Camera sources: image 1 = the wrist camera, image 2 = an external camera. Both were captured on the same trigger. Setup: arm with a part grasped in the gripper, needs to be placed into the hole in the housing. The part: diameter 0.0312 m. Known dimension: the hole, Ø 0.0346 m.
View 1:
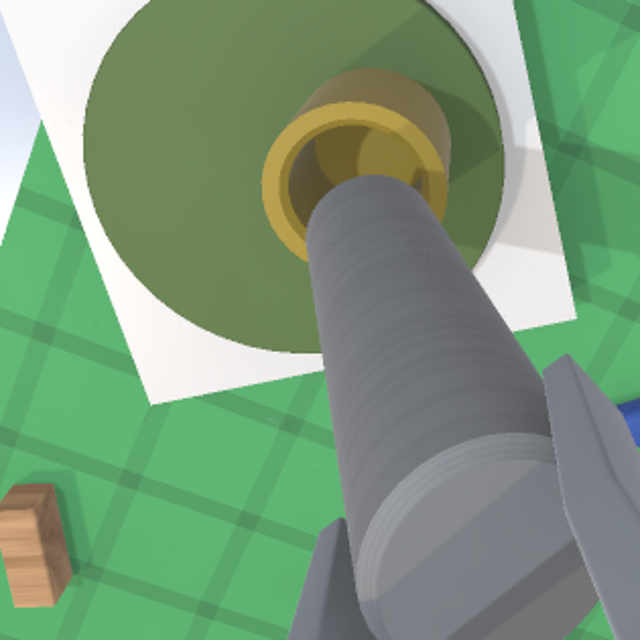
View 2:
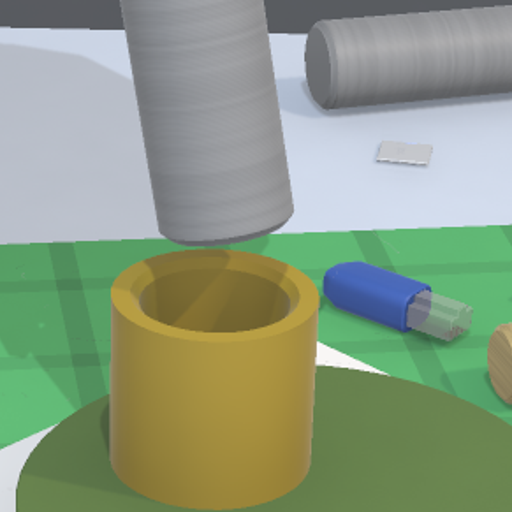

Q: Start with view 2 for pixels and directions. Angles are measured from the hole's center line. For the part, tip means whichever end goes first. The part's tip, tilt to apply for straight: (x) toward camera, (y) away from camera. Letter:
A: y

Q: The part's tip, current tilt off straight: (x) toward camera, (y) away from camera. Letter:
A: x

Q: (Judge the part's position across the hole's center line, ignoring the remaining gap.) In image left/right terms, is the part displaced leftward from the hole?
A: No

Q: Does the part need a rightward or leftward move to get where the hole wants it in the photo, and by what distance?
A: Leftward, 2.4 mm

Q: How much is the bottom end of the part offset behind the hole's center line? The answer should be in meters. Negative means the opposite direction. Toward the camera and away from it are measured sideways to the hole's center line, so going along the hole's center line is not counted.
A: 0.0080

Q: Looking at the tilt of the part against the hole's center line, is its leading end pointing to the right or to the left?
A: Right
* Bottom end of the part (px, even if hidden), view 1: (370, 234)
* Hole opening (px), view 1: (354, 191)
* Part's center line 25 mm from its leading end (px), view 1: (384, 271)
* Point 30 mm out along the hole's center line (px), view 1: (337, 237)
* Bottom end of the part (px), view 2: (227, 228)
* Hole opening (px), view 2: (215, 293)
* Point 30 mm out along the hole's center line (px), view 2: (218, 171)
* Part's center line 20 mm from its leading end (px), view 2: (214, 142)
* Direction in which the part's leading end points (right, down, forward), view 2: [0.15, 0.93, 0.34]
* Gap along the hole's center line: 0.0127 m
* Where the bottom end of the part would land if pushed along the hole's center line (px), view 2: (226, 278)
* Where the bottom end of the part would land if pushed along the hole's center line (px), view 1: (376, 215)

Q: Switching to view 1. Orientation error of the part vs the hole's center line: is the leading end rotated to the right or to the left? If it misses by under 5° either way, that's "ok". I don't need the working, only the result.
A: Left
